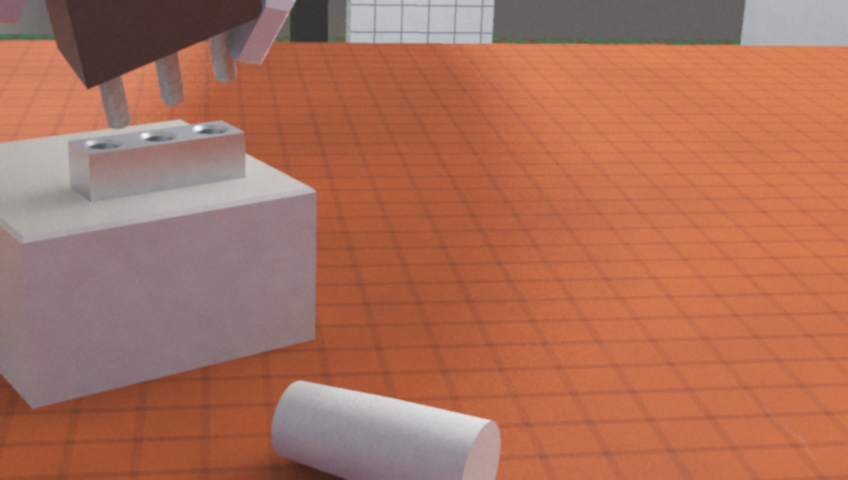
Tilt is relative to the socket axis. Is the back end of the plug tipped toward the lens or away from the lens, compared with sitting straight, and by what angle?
Toward the lens, 31°
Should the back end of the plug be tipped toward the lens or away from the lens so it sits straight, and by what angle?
Away from the lens, 31°
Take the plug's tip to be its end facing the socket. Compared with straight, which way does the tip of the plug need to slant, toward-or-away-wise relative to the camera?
Toward the camera
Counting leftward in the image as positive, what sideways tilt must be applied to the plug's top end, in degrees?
-6°
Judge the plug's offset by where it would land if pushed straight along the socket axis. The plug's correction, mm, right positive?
-3 mm
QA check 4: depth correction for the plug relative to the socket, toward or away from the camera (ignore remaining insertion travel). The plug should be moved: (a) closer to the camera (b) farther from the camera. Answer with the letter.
b
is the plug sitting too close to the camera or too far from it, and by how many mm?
too close to the camera, 6 mm
